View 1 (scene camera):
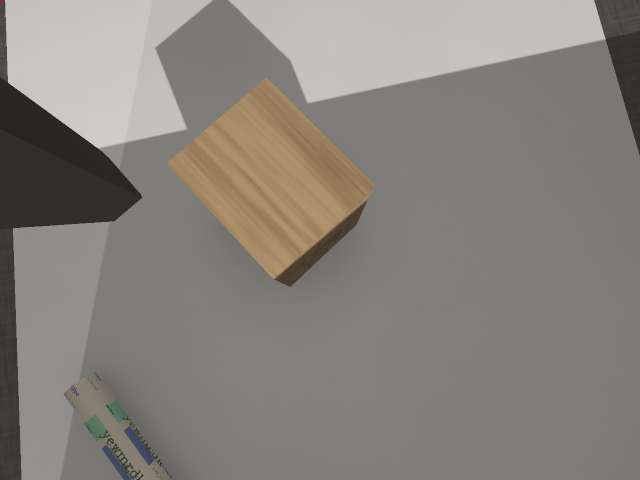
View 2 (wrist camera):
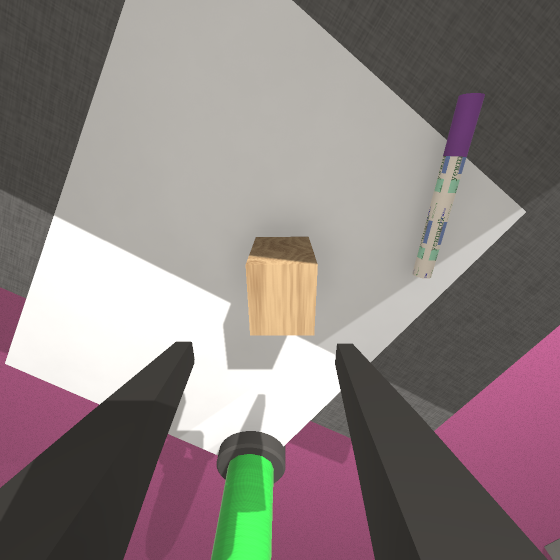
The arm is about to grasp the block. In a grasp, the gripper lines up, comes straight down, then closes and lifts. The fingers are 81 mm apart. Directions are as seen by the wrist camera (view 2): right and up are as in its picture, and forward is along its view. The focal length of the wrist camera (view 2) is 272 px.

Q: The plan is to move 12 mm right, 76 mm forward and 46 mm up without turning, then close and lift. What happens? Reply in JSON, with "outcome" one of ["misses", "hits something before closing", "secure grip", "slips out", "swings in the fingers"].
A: {"outcome": "secure grip"}

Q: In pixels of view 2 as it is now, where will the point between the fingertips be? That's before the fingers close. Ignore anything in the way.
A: (284, 273)

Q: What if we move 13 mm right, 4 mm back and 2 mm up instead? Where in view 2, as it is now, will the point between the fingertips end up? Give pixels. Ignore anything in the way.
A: (287, 349)

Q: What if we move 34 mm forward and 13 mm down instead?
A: (267, 357)

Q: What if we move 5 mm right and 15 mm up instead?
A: (273, 325)

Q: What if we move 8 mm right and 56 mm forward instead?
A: (279, 332)
